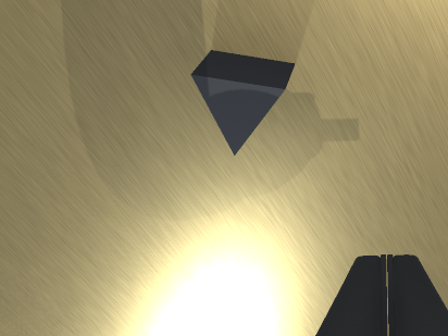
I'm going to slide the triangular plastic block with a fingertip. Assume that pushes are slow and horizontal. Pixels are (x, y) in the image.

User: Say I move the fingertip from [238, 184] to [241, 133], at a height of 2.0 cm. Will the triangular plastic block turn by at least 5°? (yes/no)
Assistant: no
